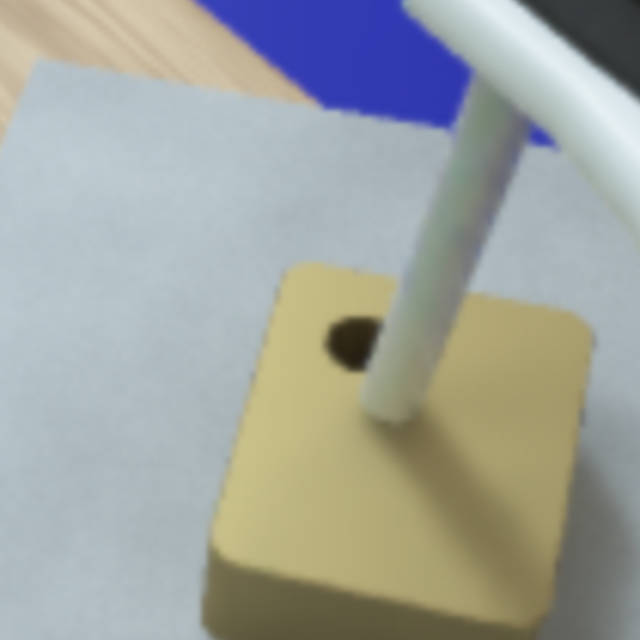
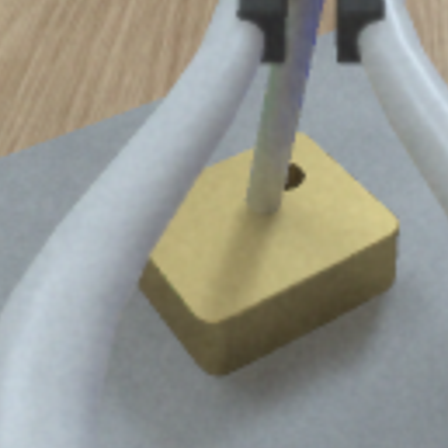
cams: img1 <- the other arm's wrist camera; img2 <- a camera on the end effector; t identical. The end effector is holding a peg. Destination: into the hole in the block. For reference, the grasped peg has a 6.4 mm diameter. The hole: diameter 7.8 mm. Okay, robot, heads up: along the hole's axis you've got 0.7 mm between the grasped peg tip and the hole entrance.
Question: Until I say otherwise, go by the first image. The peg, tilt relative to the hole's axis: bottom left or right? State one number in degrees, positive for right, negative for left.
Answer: -6
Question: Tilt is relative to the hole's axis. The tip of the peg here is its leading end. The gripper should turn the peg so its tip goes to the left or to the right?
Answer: So the tip goes to the right.
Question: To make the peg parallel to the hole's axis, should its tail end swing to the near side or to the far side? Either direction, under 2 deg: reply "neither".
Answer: Near side
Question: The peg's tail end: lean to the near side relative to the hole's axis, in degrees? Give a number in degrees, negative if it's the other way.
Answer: -7
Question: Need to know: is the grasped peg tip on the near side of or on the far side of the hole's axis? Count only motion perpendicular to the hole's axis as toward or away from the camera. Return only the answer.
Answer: Near side
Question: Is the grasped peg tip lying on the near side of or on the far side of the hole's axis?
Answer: Near side
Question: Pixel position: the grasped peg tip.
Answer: (389,399)
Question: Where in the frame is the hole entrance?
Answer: (362,344)
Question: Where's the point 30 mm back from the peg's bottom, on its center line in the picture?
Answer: (477,168)
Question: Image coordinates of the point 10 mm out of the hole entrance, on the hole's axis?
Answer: (375,279)
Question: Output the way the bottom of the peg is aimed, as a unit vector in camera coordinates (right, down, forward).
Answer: [-0.09, 0.62, 0.78]
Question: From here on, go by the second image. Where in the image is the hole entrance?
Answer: (284,176)
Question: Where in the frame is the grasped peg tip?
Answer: (263,201)
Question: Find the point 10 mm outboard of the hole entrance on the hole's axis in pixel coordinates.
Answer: (283,135)
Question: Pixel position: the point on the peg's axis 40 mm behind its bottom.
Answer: (298,23)
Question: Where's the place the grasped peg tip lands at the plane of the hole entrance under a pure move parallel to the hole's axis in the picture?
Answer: (263,203)
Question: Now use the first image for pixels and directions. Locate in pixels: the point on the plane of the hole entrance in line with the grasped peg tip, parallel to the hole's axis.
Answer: (388,403)
